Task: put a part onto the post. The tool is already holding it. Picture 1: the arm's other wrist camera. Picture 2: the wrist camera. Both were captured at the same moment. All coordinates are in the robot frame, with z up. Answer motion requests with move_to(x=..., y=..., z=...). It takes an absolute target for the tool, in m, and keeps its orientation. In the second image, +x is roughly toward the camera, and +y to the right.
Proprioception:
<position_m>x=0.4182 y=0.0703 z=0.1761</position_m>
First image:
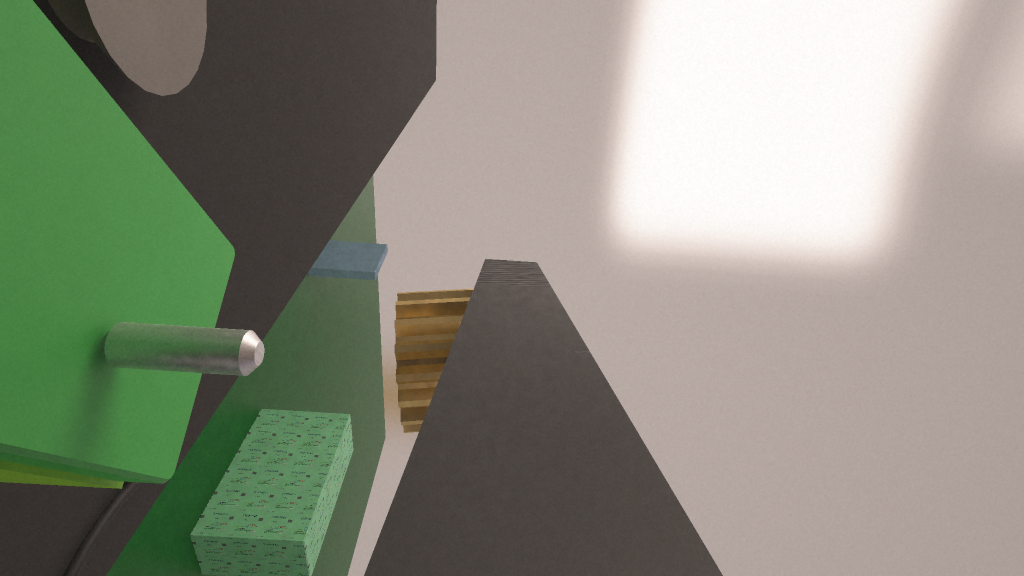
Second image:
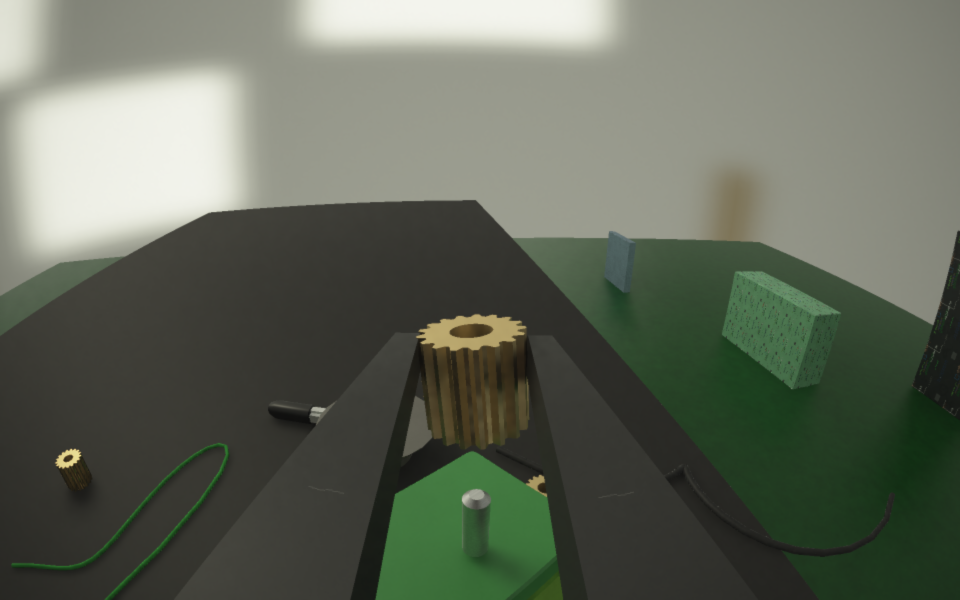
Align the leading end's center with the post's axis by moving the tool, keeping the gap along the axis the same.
move_to(x=0.4186, y=0.0703, z=0.1761)
